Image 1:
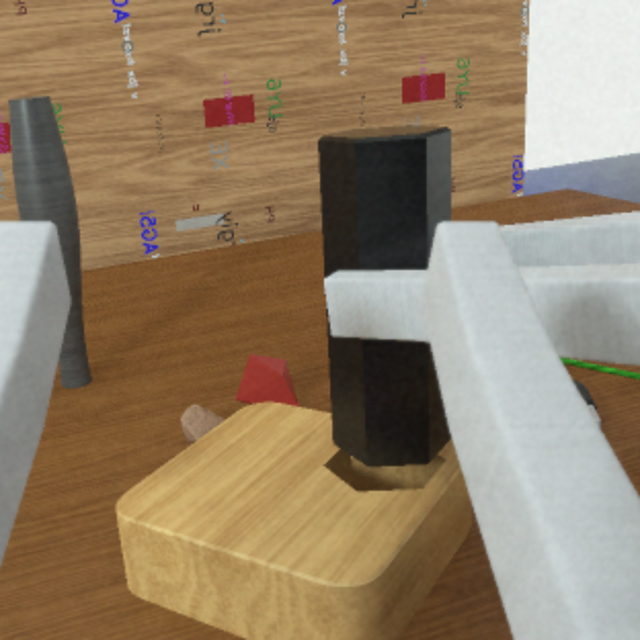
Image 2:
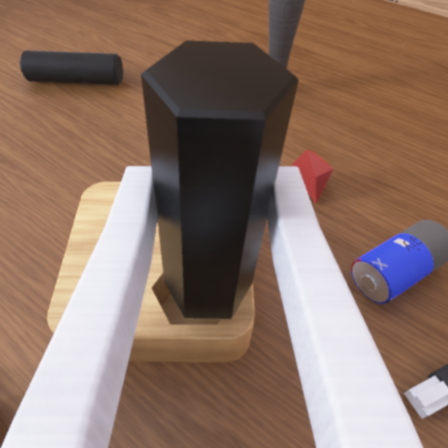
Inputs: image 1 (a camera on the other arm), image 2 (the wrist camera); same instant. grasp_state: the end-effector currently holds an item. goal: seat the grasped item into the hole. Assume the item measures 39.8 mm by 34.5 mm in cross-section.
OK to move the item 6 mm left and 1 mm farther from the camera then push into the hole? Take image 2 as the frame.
Not yet. Swing the item's back end 2 degrees left, pivoting on its tip. Then make that move, and guide it straight in.
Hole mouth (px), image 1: [384, 462]
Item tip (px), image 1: [392, 444]
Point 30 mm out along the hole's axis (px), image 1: [382, 380]
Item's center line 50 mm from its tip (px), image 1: [388, 302]
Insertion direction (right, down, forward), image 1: [0.08, 0.93, 0.35]
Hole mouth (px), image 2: [195, 288]
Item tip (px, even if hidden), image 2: [208, 284]
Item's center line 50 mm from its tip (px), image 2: [212, 213]
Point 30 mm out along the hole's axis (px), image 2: [192, 252]
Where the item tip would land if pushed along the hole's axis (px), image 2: [208, 288]
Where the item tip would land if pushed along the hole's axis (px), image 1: [392, 454]
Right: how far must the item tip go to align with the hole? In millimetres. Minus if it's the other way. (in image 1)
-3
